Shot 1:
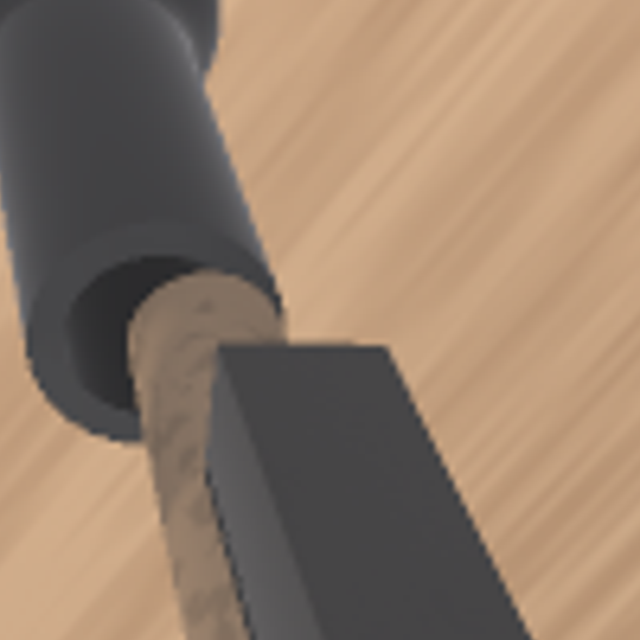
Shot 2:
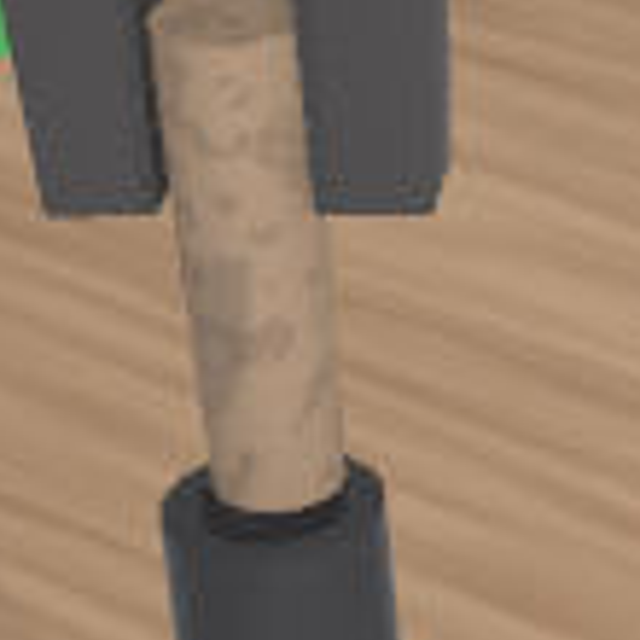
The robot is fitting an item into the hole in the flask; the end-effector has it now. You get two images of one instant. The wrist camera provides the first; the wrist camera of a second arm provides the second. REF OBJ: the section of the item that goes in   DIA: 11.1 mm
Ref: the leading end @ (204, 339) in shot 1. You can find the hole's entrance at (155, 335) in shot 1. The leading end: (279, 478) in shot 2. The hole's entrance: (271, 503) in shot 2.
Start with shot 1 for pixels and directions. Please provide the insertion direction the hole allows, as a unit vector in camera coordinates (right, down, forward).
[0.01, -0.40, 0.92]

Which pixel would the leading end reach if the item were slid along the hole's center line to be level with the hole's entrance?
(203, 336)

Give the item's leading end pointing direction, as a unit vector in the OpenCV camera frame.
[0.01, -0.40, 0.92]

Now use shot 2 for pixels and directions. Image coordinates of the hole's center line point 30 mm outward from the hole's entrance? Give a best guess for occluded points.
(230, 136)

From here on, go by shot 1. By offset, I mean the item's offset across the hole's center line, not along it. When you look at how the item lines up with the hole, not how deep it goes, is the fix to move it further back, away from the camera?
No

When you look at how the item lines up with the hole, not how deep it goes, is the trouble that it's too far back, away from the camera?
Yes

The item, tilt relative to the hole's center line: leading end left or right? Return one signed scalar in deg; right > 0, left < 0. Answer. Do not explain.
0.0

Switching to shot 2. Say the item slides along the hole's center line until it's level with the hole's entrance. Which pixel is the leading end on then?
(279, 482)

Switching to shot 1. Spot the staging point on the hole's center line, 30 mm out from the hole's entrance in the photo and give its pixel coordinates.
(232, 625)

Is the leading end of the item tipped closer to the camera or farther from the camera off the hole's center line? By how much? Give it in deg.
0.0°

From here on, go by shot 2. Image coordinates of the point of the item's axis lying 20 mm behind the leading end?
(252, 238)
